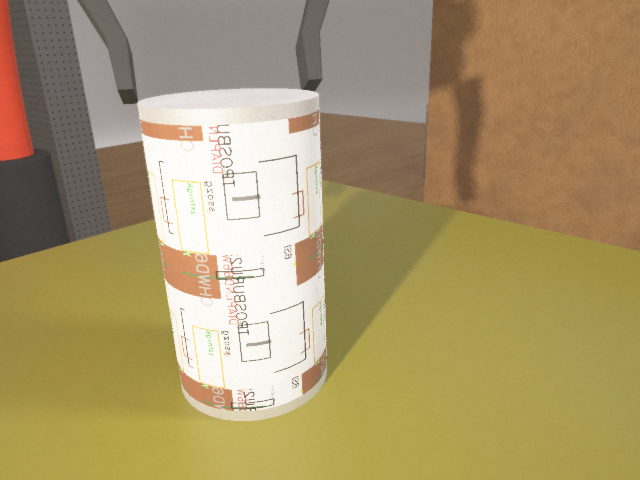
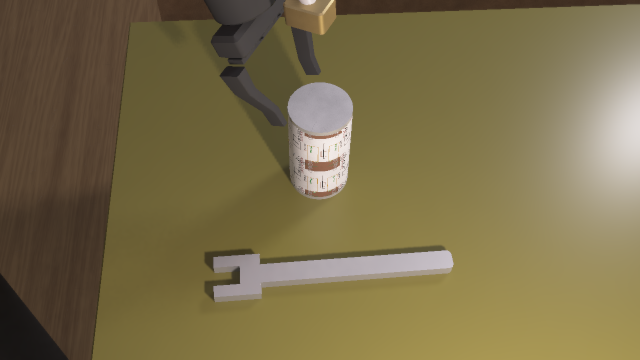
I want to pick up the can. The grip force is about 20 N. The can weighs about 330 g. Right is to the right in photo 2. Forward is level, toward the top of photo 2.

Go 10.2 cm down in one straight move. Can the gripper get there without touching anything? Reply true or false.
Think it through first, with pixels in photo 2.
Path of the gripper's tip: [296, 97] to [297, 156]
Height above the table: 12.2 cm to 2.0 cm
Nothing is in the way.
Answer: true
